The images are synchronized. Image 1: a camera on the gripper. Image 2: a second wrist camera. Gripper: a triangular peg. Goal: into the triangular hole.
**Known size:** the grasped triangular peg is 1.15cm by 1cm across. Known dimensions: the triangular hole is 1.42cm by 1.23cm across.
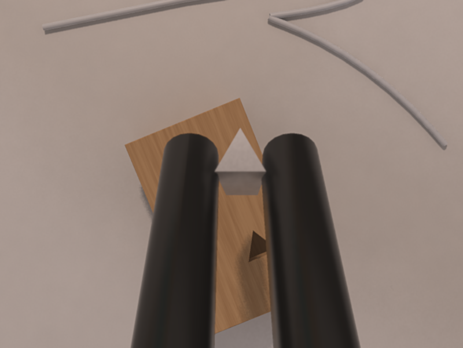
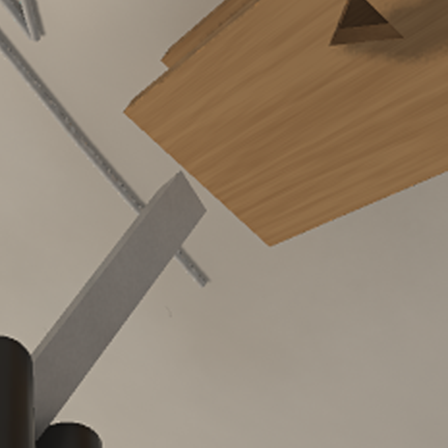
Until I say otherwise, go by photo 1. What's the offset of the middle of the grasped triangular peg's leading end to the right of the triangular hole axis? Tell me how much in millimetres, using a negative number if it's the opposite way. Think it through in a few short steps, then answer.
Tip at (242, 186), triangular hole at (259, 247)
Gap along the axis ≈ 34.4 mm
Pushed straight in, it lands at (239, 180)
Its miss has a component of 20.9 px to the left
Scale that way ≈ 2.27 px/mm
Offset = 20.9 / 2.27 = 9.2 mm
=> -9.2
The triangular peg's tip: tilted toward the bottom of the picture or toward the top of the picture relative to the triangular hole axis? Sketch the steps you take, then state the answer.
Tip at (242, 186)
50 mm back along its center line: (241, 168)
If it were straight, that would be at (248, 201)
The difference has a component of 31.9 px toward the top of the picture
At about 3.73 px/mm, that's 31.9 / 3.73 = 8.6 mm
Its rear end leans asin(8.6 / 50) = 10° that way, so its tip points toward the bottom of the picture
=> Down
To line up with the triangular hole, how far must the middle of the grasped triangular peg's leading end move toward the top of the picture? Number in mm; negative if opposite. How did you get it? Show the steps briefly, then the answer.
Tip at (242, 186), triangular hole at (259, 247)
Gap along the axis ≈ 34.4 mm
Pushed straight in, it lands at (239, 180)
Its miss has a component of 67.7 px toward the top of the picture
Scale that way ≈ 2.26 px/mm
Offset = 67.7 / 2.26 = 30.0 mm
=> -30.0
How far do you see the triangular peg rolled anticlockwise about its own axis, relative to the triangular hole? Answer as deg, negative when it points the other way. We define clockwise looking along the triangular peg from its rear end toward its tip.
-22
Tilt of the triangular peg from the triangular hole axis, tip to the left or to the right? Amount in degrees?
2 degrees right
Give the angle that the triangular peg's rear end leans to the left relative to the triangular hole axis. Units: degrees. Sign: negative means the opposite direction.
2
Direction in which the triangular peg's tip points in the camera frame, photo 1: [0.03, 0.11, 0.99]
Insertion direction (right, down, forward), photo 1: [-0.01, -0.06, 1.00]
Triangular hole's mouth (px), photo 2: (361, 24)
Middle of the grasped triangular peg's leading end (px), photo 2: (181, 190)
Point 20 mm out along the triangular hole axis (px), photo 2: (328, 86)
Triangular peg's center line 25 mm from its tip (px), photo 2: (114, 279)
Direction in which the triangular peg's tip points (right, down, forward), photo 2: [0.60, -0.73, 0.34]
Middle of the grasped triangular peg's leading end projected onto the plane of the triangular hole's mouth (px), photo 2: (244, 89)
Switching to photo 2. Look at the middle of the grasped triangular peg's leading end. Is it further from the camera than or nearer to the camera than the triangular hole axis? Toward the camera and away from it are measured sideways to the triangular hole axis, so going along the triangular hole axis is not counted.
Further
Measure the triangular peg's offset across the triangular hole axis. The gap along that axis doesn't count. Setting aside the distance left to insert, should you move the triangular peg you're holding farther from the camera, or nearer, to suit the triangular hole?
Nearer
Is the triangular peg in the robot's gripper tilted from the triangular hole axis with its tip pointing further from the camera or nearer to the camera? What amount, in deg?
9 degrees nearer
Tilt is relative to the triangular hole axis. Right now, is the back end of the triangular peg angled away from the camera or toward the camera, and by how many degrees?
Away from the camera, 9 degrees
